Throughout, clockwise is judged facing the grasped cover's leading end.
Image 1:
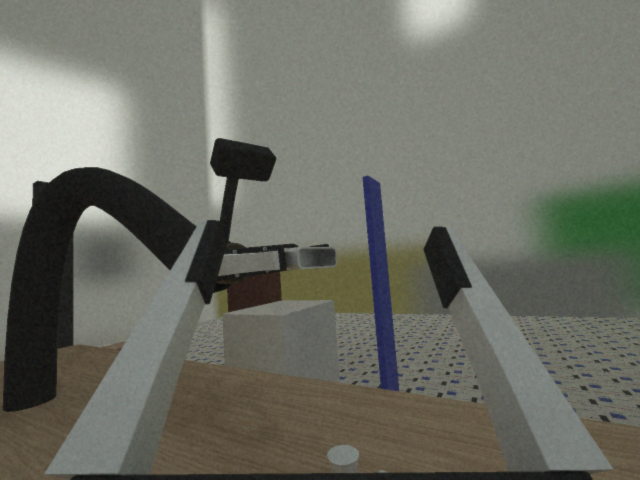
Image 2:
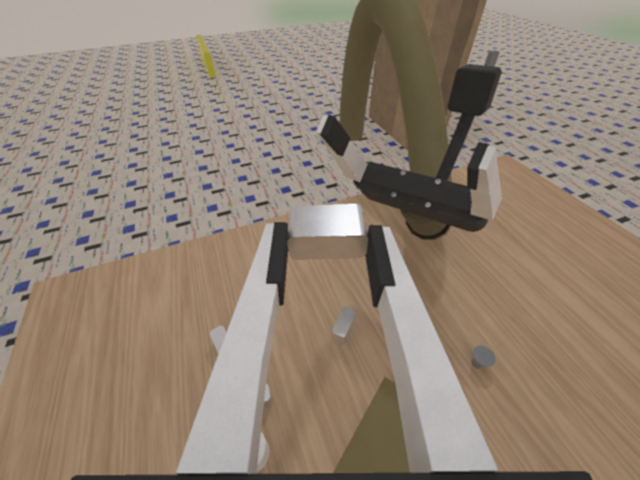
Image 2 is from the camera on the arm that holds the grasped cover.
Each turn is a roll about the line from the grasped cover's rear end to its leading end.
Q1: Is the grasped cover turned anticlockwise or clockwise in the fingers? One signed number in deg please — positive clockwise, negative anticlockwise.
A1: 5
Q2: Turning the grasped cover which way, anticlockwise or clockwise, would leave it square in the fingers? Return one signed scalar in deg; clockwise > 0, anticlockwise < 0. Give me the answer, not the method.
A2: -5
